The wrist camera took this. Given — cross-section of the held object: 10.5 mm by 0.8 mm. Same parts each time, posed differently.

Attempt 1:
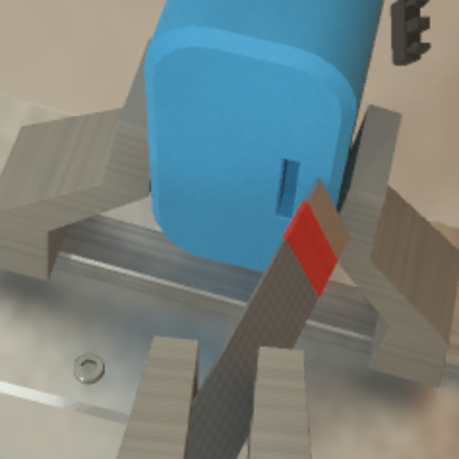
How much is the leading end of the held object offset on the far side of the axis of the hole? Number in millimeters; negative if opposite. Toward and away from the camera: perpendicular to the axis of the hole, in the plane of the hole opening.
0.1
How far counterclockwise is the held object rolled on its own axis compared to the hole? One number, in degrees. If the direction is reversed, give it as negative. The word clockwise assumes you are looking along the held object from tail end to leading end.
30
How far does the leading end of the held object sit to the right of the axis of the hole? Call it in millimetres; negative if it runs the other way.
6.0
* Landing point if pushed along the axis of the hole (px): (334,203)

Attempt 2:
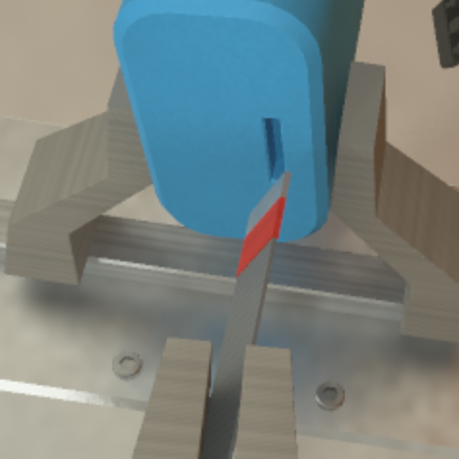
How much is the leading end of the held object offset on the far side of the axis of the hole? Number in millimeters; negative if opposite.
1.4
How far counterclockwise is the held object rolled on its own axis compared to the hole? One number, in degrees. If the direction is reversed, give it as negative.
-30
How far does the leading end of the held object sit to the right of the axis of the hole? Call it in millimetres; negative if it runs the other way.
0.5
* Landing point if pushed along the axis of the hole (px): (277,159)

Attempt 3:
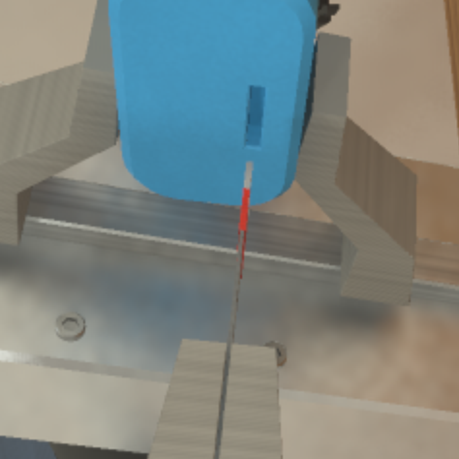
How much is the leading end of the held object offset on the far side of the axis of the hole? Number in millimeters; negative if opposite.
0.0
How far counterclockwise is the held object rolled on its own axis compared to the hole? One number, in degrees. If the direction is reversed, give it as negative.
0
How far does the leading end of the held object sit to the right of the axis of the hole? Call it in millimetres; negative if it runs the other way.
0.0
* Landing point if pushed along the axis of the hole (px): (255,118)

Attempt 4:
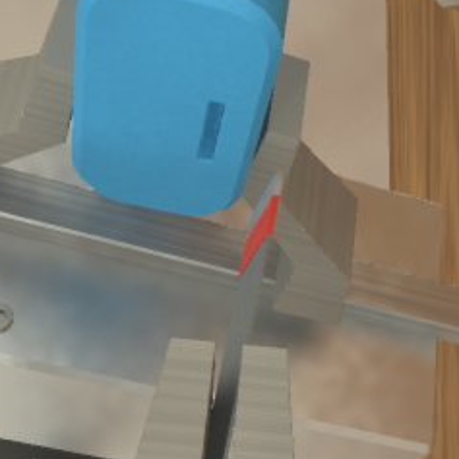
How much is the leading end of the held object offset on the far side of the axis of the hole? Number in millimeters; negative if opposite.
-2.6
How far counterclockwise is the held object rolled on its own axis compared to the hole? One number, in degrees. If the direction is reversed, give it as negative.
-8
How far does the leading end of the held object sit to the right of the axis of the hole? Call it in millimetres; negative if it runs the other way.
8.2
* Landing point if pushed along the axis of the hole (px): (275,131)

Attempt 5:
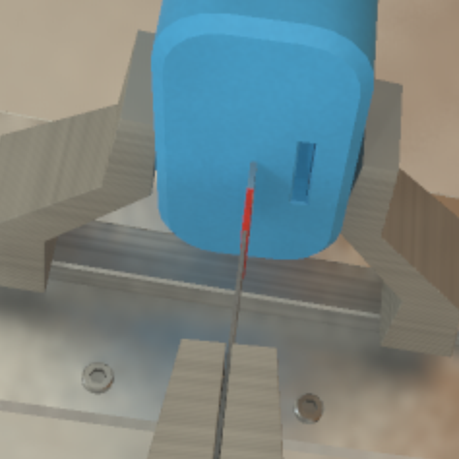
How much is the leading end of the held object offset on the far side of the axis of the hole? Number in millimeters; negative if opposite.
3.7
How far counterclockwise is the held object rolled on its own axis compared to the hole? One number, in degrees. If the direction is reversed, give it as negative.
0
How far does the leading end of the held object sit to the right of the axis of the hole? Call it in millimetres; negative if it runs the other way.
-6.1
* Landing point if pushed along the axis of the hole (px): (251,187)

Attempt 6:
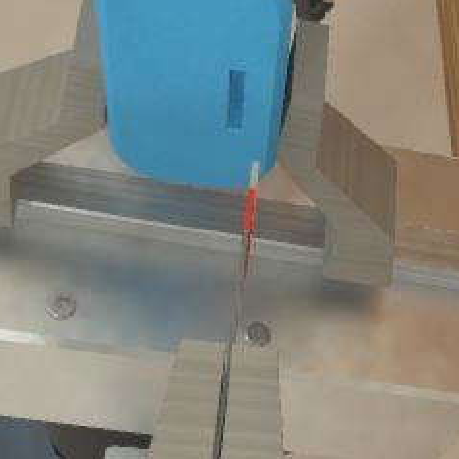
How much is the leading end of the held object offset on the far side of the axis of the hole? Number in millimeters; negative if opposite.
-4.1
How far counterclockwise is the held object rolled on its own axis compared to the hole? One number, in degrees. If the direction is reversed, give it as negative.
0
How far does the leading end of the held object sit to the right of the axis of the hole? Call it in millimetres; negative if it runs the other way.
3.5
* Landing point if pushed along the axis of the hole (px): (264,84)

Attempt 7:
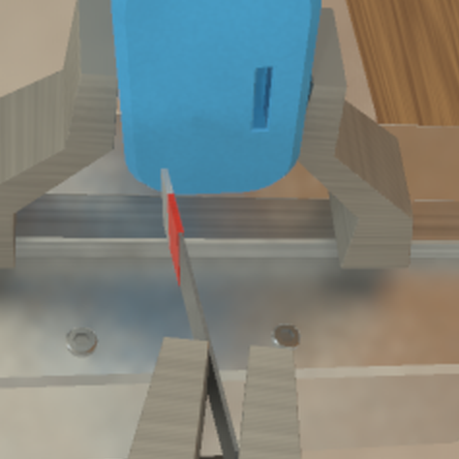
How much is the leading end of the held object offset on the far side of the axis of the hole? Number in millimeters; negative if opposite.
2.4
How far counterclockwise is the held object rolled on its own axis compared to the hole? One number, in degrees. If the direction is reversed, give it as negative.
0
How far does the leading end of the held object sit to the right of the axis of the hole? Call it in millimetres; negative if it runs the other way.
-13.5
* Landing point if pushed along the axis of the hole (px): (159,122)

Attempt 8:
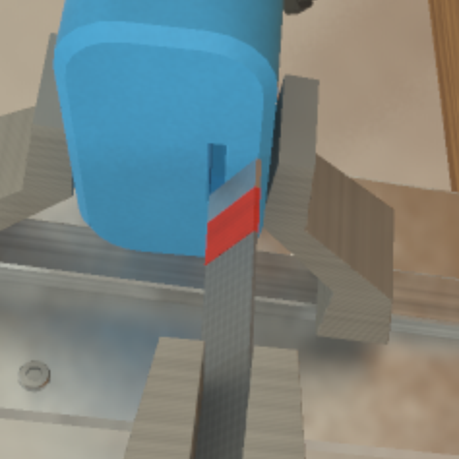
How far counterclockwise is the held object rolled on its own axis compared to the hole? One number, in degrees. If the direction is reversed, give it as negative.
-31
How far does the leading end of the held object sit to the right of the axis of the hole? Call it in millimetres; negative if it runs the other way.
2.2
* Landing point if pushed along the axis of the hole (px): (234,176)
